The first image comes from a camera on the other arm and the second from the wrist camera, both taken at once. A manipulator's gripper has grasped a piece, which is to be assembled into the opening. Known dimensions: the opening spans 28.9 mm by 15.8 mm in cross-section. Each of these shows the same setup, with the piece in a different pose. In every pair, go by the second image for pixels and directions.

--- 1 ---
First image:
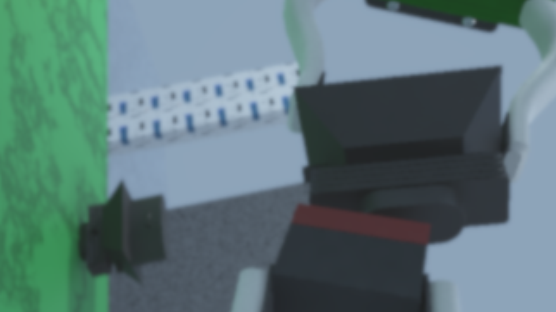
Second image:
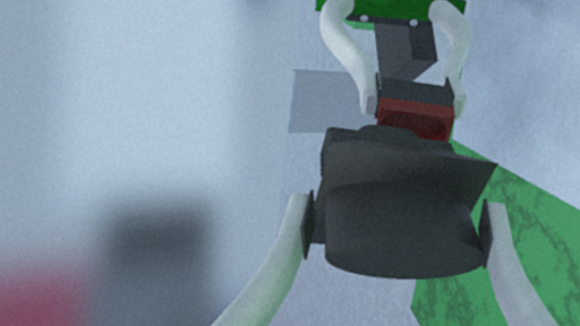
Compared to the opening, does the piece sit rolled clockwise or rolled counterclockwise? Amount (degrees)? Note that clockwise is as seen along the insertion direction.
9° clockwise
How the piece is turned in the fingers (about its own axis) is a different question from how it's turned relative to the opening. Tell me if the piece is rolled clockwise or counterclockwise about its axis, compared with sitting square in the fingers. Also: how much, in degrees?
15° clockwise
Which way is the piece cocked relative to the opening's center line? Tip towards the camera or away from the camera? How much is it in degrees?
1° towards
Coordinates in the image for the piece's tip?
[385, 140]
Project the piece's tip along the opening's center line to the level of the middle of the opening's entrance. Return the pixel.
[386, 127]

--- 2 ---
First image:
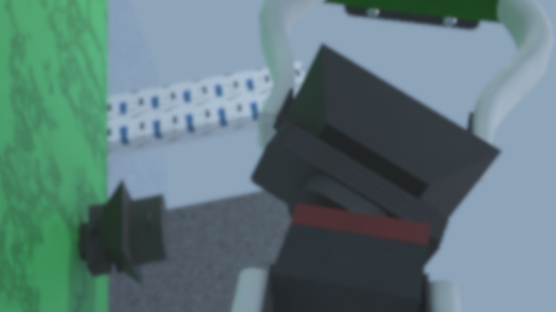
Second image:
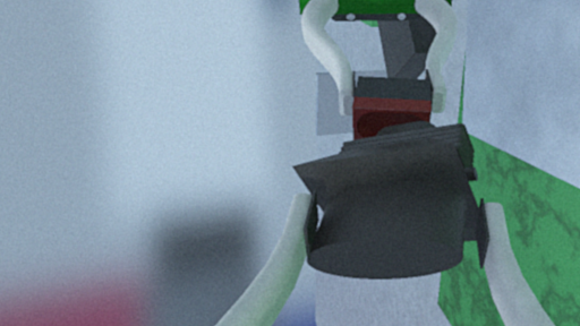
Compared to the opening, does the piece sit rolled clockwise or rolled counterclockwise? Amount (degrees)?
22° counterclockwise
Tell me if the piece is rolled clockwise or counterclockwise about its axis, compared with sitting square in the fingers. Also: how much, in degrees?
23° counterclockwise
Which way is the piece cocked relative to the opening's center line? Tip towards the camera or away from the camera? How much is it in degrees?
3° towards
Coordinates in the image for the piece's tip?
[409, 136]
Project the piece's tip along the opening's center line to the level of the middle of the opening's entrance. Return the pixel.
[409, 129]
